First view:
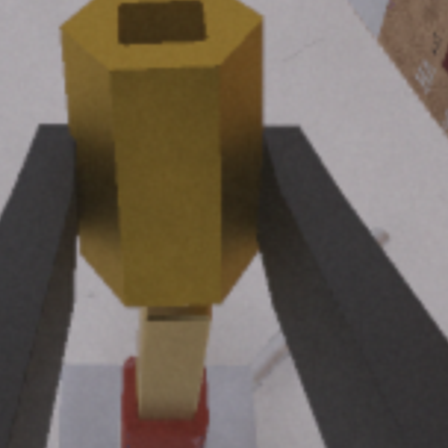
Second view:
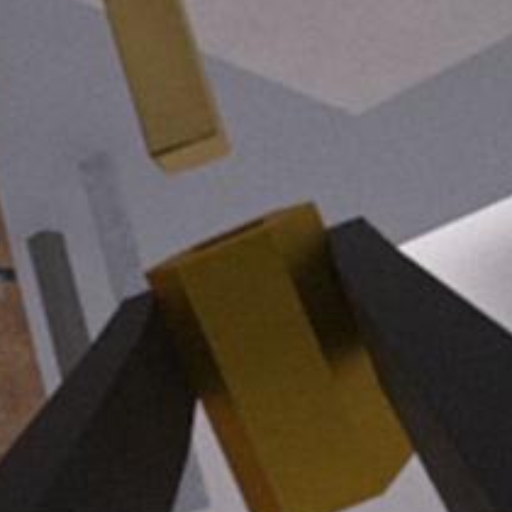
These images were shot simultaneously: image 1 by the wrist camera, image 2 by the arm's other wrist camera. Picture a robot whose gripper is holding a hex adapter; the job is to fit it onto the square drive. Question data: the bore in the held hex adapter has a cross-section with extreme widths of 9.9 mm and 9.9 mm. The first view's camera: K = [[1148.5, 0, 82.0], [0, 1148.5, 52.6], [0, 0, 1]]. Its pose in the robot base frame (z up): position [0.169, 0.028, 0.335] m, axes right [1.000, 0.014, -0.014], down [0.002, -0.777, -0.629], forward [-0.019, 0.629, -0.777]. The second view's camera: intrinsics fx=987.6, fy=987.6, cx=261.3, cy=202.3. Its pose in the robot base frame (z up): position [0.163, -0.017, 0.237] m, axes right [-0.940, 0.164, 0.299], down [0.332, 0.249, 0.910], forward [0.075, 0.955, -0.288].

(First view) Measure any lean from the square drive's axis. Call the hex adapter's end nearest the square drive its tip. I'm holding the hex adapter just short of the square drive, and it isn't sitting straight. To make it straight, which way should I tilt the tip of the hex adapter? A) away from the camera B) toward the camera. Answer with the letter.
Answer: A
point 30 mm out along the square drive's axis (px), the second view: (261, 378)
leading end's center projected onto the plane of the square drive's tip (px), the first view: (166, 296)
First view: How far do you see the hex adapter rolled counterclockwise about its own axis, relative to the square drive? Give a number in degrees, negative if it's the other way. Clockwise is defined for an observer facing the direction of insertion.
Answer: 0
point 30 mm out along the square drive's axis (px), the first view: (189, 167)
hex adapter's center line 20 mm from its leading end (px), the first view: (165, 124)
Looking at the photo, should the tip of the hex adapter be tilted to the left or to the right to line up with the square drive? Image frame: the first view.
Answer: To the left.
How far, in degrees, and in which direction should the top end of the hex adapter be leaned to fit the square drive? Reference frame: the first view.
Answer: 6° to the right
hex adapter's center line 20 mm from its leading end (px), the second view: (290, 381)
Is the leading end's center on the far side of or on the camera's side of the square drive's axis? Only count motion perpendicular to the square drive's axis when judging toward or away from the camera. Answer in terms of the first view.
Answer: camera's side
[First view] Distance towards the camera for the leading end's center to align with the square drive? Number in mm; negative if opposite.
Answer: -1.6
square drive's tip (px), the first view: (176, 287)
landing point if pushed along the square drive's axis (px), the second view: (200, 150)
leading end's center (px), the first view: (170, 253)
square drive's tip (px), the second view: (192, 157)
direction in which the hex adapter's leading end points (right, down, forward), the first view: [0.07, 0.86, 0.51]
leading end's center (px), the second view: (227, 236)
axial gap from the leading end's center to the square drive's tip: 12.0 mm
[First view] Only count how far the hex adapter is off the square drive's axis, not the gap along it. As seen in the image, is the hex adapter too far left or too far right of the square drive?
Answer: Too far left
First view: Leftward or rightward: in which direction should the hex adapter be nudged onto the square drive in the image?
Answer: Rightward
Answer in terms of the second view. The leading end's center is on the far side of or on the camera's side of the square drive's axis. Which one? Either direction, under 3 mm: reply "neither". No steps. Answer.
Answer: neither
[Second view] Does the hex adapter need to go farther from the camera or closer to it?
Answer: Farther from the camera, by 1.6 mm.
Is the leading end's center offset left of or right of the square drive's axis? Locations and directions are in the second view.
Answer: right
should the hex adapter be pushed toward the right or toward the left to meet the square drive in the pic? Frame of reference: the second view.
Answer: toward the left
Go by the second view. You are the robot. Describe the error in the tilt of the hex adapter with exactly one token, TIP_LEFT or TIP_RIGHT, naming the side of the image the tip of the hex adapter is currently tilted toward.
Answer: TIP_LEFT
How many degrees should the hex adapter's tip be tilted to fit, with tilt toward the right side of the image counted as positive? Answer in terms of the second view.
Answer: 6°
